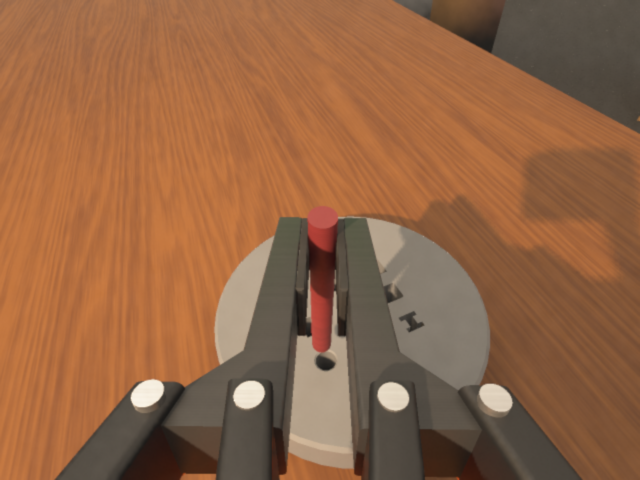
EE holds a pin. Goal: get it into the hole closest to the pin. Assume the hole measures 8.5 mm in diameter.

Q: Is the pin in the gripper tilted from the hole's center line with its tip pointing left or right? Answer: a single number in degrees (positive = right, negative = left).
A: -2
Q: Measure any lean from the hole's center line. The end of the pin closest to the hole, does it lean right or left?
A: It leans left.
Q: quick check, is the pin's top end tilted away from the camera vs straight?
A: no
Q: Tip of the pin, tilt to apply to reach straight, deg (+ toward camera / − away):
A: 5°
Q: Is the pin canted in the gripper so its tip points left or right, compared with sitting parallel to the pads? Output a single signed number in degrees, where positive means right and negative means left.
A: 0
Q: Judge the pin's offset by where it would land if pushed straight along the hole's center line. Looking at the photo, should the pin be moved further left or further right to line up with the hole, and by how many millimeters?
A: Further right, 1.4 mm
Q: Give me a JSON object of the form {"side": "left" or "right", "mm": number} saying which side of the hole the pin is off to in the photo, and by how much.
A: {"side": "left", "mm": 1.4}
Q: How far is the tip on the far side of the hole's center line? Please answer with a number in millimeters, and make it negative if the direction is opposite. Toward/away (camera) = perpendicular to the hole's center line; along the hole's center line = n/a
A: 1.3
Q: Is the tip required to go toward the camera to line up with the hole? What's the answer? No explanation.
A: yes
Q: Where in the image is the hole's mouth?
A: [326, 360]
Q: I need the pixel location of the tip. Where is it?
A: [321, 343]
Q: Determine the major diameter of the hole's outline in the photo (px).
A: 21
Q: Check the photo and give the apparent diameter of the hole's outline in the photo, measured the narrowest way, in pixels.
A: 19
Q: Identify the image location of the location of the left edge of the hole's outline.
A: [315, 360]
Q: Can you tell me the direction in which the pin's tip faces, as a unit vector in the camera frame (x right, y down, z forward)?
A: [0.00, 0.63, 0.77]
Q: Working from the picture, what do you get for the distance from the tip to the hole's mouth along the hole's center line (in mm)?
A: 11.3
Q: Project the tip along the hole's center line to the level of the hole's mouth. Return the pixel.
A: [322, 357]
